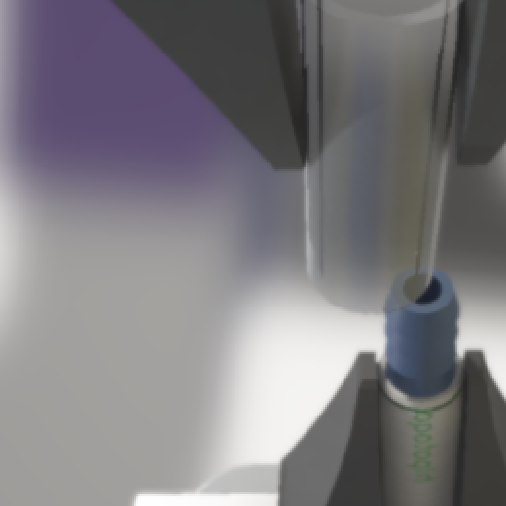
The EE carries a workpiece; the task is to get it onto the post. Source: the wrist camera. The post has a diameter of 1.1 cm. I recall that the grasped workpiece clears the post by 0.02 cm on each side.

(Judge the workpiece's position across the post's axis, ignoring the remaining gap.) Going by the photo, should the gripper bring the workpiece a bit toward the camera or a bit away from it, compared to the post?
A bit away from the camera, 12.1 mm.
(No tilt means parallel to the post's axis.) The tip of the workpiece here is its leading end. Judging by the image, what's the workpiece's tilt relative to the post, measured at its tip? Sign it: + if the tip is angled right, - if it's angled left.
-3°
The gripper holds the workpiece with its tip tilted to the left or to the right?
The tip is tilted to the left.
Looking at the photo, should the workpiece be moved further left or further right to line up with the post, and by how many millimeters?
Further right, 6.6 mm
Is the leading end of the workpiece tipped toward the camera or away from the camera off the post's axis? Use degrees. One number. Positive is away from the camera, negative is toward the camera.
0
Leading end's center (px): (369, 266)
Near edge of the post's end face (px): (423, 313)
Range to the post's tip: 12.6 cm
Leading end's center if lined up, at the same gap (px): (424, 192)
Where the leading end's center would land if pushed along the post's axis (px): (373, 361)
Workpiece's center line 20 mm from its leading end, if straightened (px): (364, 135)
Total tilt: 3°
